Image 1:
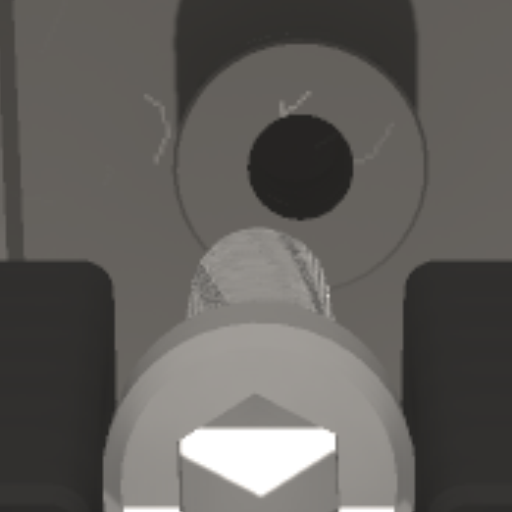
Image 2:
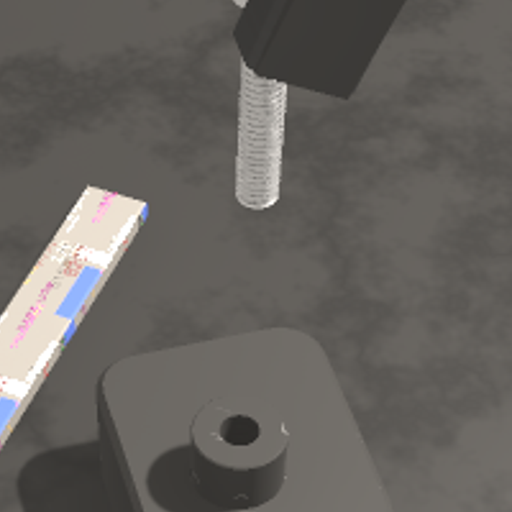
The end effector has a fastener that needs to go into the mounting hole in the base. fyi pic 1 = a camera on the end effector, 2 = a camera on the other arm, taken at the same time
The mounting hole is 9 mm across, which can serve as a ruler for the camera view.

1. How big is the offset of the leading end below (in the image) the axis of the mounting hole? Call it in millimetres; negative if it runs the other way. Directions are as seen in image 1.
-0.2

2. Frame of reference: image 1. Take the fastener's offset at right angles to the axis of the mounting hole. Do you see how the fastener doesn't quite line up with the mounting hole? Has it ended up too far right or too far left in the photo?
It's ended up too far left.

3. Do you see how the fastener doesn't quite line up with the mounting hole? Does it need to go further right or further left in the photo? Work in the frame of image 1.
It needs to go further right.

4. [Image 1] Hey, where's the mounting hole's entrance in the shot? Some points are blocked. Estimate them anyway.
(300, 167)

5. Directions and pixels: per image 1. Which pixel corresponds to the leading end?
(258, 293)

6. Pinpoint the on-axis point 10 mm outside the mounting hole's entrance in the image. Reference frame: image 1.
(302, 181)

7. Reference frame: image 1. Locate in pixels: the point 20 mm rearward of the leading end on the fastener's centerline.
(258, 362)

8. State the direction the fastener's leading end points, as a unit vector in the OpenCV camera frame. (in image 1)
[0.00, -0.01, 1.00]

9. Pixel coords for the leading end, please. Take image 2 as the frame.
(257, 195)

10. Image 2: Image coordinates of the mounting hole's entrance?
(239, 430)

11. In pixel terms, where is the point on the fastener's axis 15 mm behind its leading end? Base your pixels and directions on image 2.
(261, 121)

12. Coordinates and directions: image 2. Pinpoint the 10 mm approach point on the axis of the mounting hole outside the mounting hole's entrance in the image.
(241, 398)

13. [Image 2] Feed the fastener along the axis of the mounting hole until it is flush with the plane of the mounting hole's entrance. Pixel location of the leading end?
(242, 442)

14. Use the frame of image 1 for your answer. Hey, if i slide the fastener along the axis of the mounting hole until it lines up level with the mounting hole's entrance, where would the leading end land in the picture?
(258, 164)

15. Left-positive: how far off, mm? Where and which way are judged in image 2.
-0.8 mm

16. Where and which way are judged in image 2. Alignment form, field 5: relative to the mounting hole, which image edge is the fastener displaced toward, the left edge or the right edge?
Right edge
